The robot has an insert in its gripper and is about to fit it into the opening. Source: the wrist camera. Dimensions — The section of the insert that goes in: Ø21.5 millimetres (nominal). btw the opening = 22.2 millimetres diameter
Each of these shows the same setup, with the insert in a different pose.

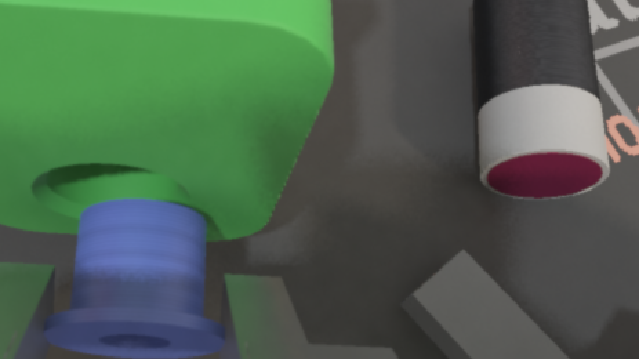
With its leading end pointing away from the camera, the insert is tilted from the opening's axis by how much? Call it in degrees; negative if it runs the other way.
0
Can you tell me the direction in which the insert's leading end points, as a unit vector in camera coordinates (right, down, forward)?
[0.03, -0.90, 0.42]
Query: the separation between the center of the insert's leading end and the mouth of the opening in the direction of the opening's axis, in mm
2.4 mm

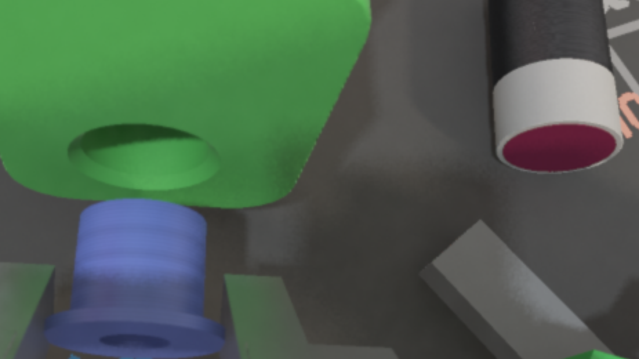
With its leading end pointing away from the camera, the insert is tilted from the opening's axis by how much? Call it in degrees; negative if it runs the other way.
0
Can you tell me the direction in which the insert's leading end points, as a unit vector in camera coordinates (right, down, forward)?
[0.03, -0.90, 0.42]
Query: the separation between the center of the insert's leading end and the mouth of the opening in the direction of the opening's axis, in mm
9.8 mm

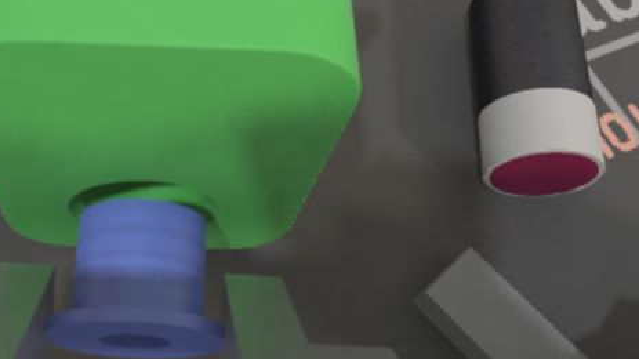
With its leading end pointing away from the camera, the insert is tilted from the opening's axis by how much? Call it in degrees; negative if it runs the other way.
0
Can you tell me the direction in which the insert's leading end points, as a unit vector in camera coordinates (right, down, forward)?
[0.03, -0.90, 0.42]
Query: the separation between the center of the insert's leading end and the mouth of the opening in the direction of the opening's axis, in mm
3.0 mm

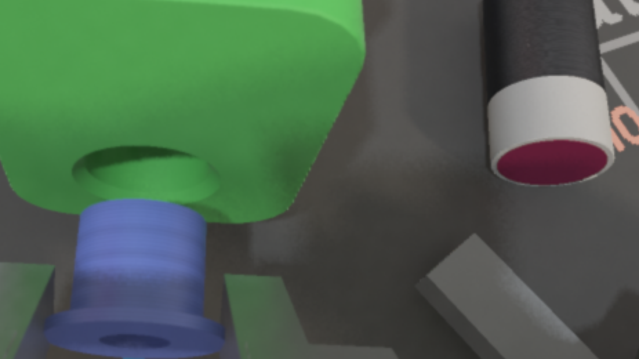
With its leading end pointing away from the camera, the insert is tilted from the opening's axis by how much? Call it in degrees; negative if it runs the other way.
0
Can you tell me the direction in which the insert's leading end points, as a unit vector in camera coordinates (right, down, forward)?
[0.03, -0.90, 0.42]
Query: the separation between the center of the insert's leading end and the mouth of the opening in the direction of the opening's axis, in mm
8.3 mm

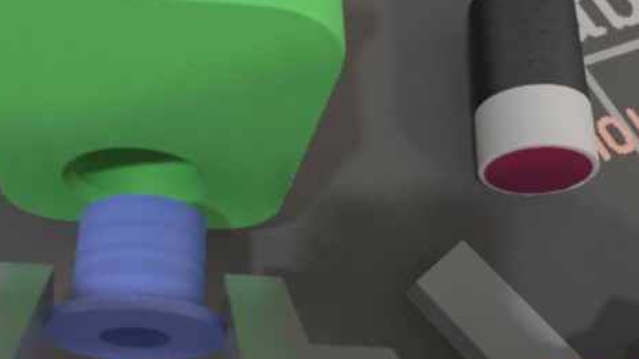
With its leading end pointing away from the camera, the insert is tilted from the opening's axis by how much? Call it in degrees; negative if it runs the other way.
3
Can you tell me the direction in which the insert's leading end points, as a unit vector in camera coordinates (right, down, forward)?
[0.02, -0.87, 0.50]
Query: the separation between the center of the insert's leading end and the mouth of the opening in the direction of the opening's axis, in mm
7.9 mm

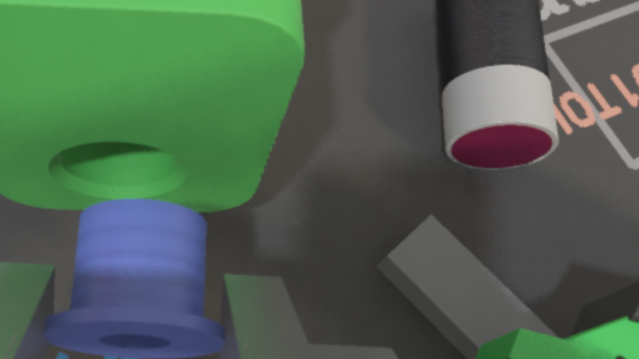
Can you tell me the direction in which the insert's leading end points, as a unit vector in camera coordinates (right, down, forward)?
[0.03, -0.90, 0.42]
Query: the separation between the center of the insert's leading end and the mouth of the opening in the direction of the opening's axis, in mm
13.4 mm

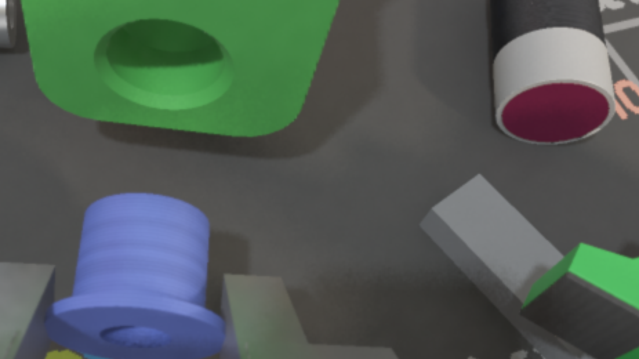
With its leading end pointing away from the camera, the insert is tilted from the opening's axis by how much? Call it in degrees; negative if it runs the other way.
-1
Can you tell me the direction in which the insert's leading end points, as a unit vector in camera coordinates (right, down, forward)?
[0.05, -0.86, 0.51]
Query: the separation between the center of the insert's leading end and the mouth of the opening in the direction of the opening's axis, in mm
28.8 mm

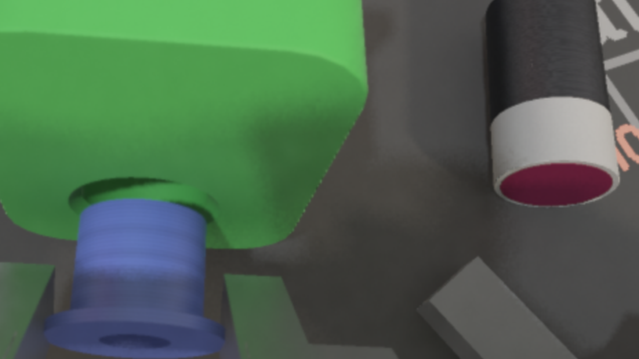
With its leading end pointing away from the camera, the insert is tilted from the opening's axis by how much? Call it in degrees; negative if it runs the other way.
0
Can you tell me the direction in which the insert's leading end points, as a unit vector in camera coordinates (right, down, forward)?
[0.03, -0.90, 0.42]
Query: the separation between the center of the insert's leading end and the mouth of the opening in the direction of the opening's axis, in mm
2.8 mm
